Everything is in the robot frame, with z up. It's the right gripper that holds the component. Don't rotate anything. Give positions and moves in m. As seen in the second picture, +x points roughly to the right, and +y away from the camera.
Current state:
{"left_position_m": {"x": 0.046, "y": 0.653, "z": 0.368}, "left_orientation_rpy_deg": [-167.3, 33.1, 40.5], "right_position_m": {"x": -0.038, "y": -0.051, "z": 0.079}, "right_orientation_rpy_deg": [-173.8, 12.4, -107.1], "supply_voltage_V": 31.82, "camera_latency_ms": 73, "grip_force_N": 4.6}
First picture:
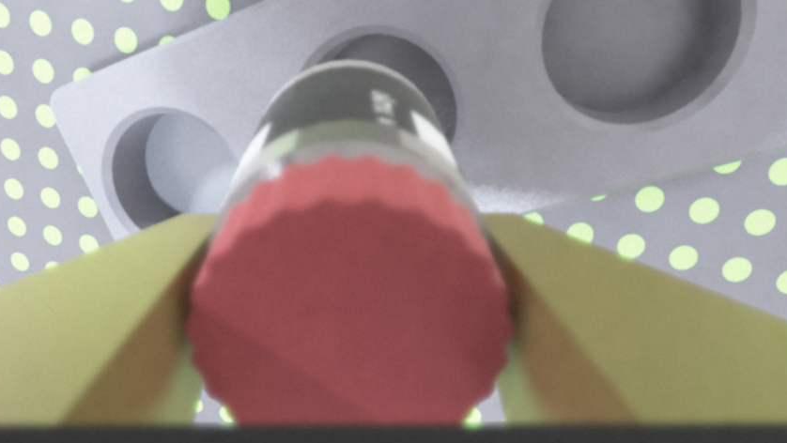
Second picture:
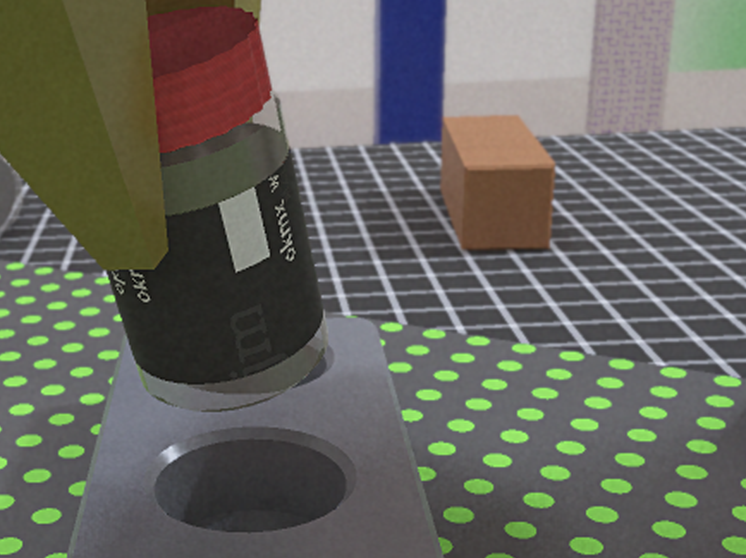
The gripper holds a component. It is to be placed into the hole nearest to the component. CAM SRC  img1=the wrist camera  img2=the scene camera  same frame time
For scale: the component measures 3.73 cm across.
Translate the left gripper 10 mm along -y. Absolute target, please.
{"x": 0.046, "y": 0.643, "z": 0.368}
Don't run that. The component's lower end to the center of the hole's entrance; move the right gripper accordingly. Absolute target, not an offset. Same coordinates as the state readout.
{"x": -0.036, "y": -0.053, "z": 0.054}
